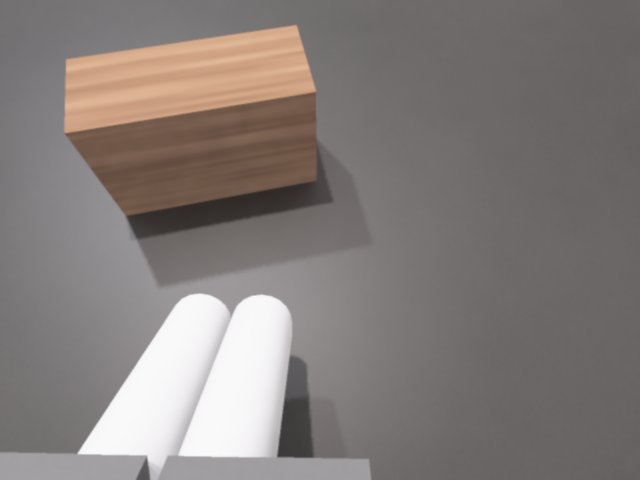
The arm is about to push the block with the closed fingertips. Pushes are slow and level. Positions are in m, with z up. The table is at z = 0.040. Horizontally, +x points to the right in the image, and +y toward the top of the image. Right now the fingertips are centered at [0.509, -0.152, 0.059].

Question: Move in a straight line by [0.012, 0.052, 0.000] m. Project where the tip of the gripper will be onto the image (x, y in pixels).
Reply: [296, 121]

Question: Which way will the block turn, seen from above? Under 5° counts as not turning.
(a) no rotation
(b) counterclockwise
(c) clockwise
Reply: b

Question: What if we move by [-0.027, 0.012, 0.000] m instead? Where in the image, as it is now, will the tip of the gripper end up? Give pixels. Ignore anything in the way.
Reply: [108, 272]

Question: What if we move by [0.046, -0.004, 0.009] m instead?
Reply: [480, 335]
